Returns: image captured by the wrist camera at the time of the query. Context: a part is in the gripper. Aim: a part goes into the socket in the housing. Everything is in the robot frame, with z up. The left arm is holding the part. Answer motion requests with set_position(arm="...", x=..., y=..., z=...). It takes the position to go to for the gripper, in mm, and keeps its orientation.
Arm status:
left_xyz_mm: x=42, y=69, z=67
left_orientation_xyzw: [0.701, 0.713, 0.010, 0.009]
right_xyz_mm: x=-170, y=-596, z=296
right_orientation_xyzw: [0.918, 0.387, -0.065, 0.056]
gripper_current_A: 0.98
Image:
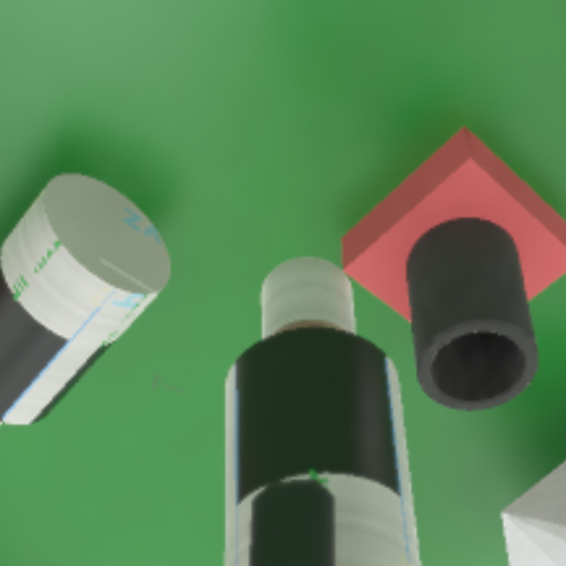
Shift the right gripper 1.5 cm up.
set_position(arm="right", x=-170, y=-596, z=311)
